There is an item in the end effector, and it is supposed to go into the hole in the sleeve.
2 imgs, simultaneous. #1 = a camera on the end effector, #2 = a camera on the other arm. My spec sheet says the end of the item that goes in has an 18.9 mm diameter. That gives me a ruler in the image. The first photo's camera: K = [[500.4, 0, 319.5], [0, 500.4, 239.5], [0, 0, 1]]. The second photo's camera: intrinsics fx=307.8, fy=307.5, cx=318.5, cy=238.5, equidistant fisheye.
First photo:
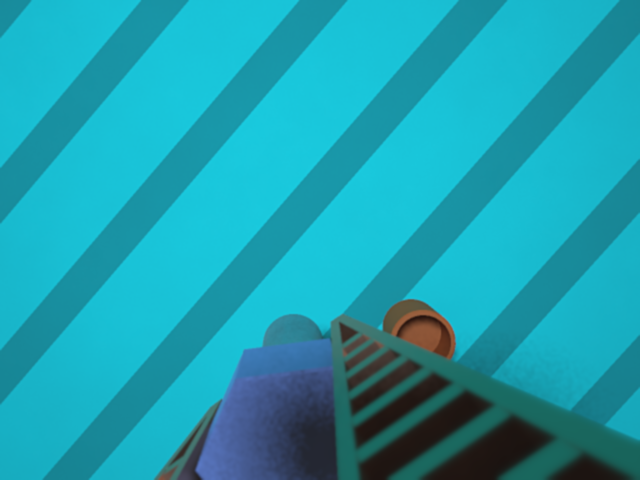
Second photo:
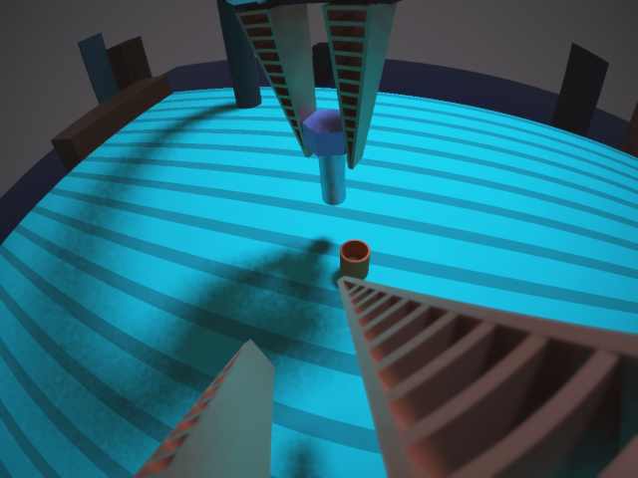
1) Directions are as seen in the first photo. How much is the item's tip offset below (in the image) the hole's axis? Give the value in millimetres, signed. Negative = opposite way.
-4

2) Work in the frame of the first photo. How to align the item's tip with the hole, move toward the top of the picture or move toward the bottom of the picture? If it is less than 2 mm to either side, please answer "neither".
down

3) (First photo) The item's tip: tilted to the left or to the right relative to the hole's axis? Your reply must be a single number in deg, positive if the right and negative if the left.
-4

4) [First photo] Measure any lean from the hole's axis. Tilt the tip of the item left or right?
Right

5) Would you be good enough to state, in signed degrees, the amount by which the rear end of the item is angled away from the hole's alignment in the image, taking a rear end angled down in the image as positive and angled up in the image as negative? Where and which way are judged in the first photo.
+3°

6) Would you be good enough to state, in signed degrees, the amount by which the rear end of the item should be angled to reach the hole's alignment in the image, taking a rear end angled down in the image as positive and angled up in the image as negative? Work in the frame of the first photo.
-3°
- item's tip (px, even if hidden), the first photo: (293, 341)
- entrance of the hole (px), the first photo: (423, 342)
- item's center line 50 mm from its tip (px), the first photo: (295, 406)
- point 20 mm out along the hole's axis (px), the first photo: (435, 358)
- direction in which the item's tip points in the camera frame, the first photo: [-0.06, -0.08, 0.99]
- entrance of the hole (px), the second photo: (355, 250)
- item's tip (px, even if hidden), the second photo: (334, 198)
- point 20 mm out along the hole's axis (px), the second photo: (355, 231)
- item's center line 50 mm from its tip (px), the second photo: (331, 147)
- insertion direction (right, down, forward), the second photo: [0.06, 0.68, 0.73]
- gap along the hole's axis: 15 mm
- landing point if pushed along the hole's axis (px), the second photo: (334, 212)
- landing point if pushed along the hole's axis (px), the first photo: (296, 331)

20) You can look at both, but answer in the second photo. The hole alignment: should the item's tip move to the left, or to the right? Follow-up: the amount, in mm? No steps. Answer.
right, 16 mm
